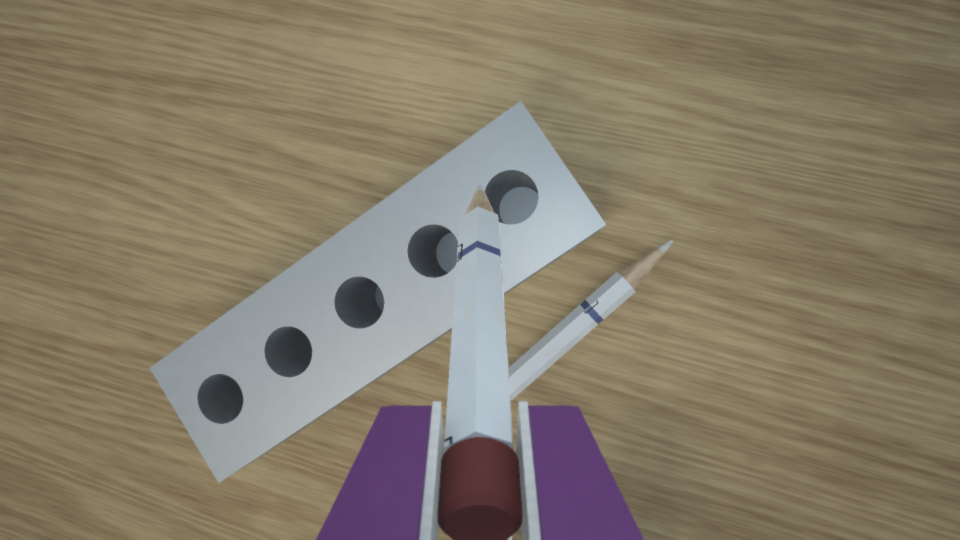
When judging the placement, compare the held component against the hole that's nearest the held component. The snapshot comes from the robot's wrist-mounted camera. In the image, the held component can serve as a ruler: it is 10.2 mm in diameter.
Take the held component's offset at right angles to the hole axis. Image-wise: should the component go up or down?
Up
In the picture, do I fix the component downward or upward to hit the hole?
Fix it upward in the picture.
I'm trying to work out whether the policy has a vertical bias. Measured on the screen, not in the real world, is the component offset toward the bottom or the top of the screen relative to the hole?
Bottom
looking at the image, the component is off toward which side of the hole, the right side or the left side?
the left side
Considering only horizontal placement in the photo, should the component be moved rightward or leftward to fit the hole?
It should be moved rightward.
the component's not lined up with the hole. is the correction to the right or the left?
to the right
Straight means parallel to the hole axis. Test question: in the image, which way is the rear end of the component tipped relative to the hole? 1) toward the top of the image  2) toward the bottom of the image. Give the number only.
2
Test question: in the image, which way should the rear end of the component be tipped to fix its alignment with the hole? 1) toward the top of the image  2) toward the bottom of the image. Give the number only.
1
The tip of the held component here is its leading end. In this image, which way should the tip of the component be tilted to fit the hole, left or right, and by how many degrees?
Right, 8 degrees
